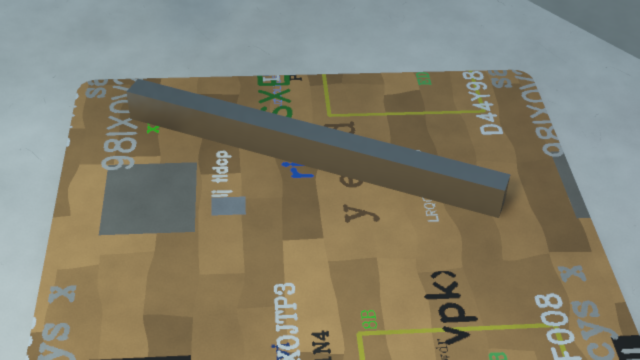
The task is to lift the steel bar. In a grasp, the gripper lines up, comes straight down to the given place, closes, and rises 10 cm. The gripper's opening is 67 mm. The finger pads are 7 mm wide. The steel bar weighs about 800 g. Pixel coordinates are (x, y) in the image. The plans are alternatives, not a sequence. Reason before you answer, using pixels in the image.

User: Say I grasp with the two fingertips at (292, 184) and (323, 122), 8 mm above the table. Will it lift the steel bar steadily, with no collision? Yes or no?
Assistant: Way in: clear.
The fingers overlap it by 16 mm from their tips.
Width at the pads: 17 mm
Once gripped, the pads press on it head-on.
Weight: about 800 g
Center of mass: (309, 145), 1 mm horizontally from the middle of where it's gripped
The pads can hold that.
Answer: Yes

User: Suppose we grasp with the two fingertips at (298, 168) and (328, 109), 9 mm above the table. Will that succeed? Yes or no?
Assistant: Way in: clear.
The fingers overlap it by 14 mm from their tips.
Width at the pads: 16 mm
Once gripped, the pads press on it head-on.
Weight: about 800 g
Center of mass: (309, 145), 1 mm horizontally from the middle of where it's gripped
The pads can hold that.
Answer: Yes

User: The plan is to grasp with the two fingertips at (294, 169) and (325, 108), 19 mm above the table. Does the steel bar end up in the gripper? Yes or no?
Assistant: Way in: clear.
The fingers overlap it by 5 mm from their tips.
Width at the pads: 16 mm
Once gripped, the pads press on it head-on.
Weight: about 800 g
Center of mass: (309, 145), 1 mm horizontally from the middle of where it's gripped
The pads can hold that.
Answer: Yes

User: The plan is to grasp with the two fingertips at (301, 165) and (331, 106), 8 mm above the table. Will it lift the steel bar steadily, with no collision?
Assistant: Way in: clear.
The fingers overlap it by 16 mm from their tips.
Width at the pads: 16 mm
Once gripped, the pads press on it head-on.
Weight: about 800 g
Center of mass: (309, 145), 1 mm horizontally from the middle of where it's gripped
The pads can hold that.
Answer: Yes.

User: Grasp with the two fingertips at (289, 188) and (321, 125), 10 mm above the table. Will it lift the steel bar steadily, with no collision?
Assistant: Way in: clear.
The fingers overlap it by 14 mm from their tips.
Width at the pads: 17 mm
Once gripped, the pads press on it head-on.
Weight: about 800 g
Center of mass: (309, 145), 0 mm horizontally from the middle of where it's gripped
The pads can hold that.
Answer: Yes
